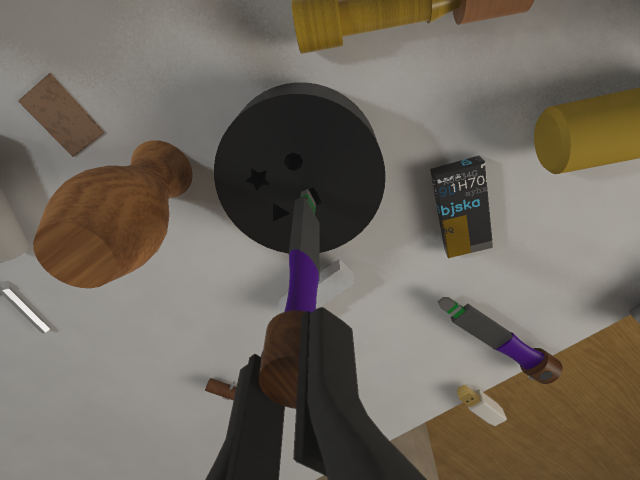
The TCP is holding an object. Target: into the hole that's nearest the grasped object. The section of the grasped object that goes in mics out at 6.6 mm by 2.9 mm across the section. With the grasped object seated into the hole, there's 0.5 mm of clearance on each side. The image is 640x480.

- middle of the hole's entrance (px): (313, 197)
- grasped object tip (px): (308, 194)
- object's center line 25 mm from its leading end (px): (306, 227)
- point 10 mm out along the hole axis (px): (312, 208)
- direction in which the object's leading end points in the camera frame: [0.00, -0.55, 0.84]
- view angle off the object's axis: 26°
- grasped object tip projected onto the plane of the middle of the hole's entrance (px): (308, 194)
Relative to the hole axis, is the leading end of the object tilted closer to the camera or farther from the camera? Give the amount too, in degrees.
2° closer
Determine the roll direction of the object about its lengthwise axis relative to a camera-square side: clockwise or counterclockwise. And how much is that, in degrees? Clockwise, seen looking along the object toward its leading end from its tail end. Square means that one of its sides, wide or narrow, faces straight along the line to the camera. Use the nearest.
30° counterclockwise
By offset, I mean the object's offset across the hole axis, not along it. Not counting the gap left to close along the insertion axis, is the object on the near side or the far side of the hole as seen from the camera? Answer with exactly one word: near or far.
near
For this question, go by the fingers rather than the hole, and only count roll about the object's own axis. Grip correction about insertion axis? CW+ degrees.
-21°
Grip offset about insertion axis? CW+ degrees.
+21°
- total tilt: 2°
